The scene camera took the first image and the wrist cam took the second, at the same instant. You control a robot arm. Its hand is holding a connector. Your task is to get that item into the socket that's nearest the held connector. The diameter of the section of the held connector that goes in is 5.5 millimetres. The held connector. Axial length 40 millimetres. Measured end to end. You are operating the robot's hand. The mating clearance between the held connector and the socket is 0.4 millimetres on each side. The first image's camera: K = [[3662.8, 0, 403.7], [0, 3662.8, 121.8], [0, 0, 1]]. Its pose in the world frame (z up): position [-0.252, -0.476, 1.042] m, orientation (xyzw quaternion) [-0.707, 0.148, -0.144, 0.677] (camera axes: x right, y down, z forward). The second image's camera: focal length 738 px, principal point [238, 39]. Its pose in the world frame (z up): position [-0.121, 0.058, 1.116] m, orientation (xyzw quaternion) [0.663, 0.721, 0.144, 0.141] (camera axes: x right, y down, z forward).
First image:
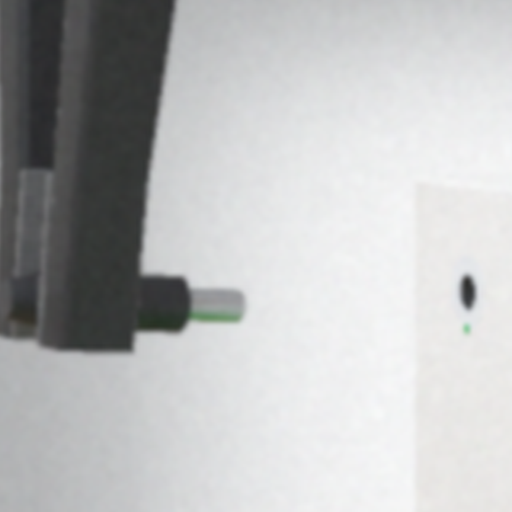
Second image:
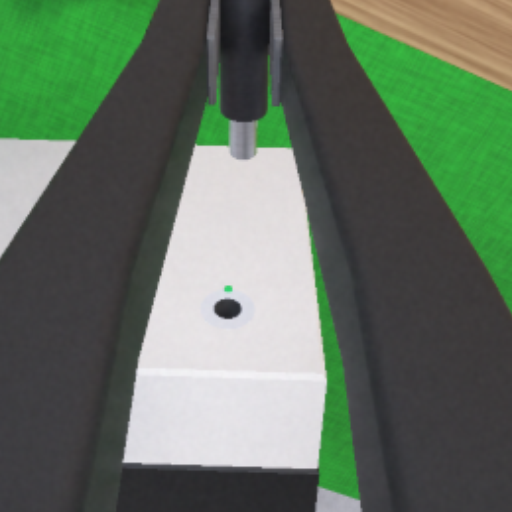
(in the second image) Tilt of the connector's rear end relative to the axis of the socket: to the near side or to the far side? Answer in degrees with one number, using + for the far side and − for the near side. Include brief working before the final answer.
Tip at [243, 155]
30 mm back along its center line: [244, 21]
If it were straight, that would be at [248, 16]
The difference has a component of 4.1 px to the near side
At about 2.0 px/mm, that's 4.1 / 2.0 = 2.0 mm
Its rear end leans asin(2.0 / 30) = 4° that way, so its tip points to the far side
Answer: -4

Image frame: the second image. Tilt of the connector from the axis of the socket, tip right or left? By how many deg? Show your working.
Tip at [243, 155]
30 mm back along its center line: [244, 21]
If it were straight, that would be at [248, 16]
The difference has a component of 3.6 px left
At about 5.42 px/mm, that's 3.6 / 5.42 = 0.7 mm
Its rear end leans asin(0.7 / 30) = 1° that way, so its tip points right
Answer: 1° right
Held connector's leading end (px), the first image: [242, 306]
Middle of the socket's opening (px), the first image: [468, 292]
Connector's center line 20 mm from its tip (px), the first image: [126, 302]
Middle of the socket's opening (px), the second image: [227, 308]
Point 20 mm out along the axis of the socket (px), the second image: [230, 235]
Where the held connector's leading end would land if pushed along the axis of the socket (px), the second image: [237, 305]
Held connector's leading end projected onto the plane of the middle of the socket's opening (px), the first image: [462, 296]
